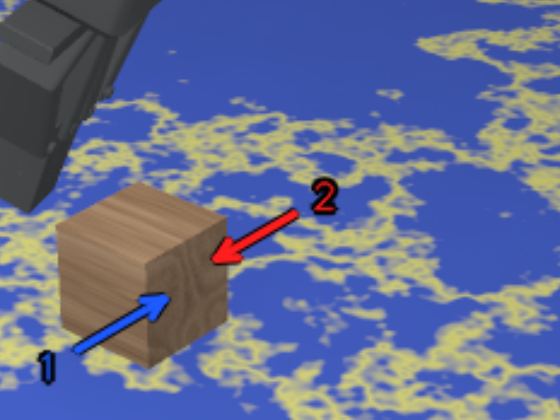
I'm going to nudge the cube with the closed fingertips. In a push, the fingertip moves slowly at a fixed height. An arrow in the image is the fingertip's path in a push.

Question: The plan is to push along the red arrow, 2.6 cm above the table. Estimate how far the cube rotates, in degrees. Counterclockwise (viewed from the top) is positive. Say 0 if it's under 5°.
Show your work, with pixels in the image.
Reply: The push goes from (294, 213) to (217, 259).
In the image, it goes mostly left.
The center of mass is at (143, 273). Projected to the push's height, it's at (142, 258).
The push's line passes below the center of mass.
Pushing left, below the center of mass, turns it clockwise.
Answer: -25
